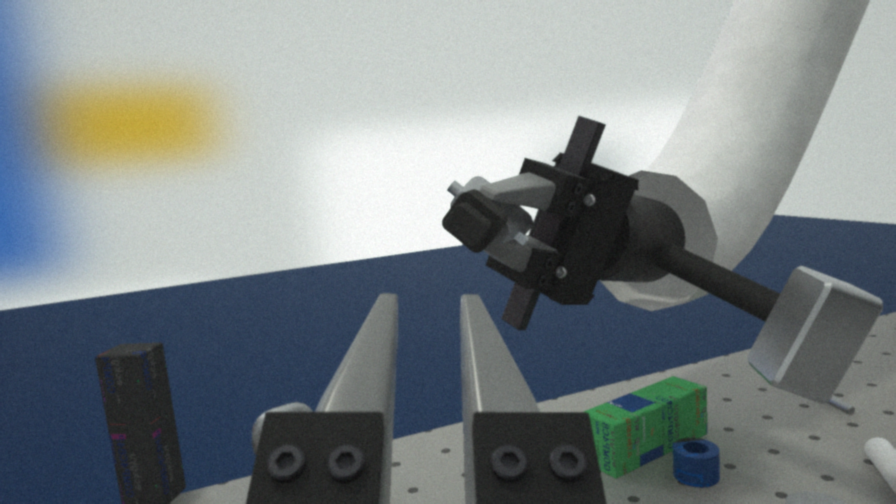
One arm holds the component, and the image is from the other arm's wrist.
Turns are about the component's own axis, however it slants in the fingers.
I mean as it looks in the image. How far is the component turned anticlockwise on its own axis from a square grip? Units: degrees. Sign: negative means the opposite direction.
-17.8
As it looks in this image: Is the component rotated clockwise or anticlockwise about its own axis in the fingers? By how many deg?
Clockwise, 17.8°
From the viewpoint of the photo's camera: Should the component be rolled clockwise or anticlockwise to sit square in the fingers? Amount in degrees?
Anticlockwise, 17.8°
